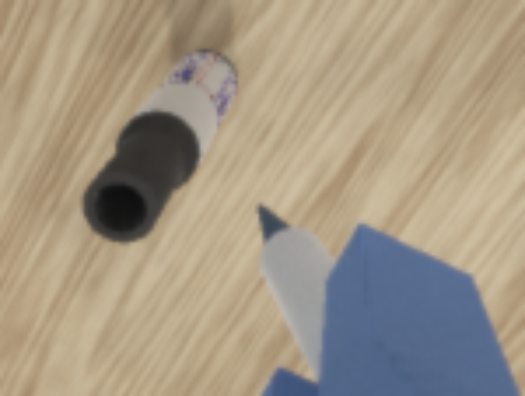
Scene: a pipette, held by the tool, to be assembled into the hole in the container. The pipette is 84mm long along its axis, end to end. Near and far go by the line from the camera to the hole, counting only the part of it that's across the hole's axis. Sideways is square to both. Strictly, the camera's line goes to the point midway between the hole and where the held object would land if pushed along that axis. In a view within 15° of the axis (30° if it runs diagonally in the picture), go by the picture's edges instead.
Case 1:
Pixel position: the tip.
[261, 207]
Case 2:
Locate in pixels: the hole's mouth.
[120, 208]
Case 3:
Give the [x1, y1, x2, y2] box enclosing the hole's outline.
[93, 183, 146, 232]
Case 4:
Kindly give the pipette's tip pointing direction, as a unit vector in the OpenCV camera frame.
[-0.29, -0.31, 0.91]
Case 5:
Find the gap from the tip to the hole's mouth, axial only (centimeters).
0.22
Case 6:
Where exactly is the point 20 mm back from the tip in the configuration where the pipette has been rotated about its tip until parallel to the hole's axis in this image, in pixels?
[248, 252]
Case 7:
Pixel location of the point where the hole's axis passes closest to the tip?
[117, 212]
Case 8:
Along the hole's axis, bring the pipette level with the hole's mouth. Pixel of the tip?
[262, 203]
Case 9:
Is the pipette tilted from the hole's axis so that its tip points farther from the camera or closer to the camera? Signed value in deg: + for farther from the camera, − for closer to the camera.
10.9
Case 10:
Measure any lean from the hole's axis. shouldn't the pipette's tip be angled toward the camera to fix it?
yes
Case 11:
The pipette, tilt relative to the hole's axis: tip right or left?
left
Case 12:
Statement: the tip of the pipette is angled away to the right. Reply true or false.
false
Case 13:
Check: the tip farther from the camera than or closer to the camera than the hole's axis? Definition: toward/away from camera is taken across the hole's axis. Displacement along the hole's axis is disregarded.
closer
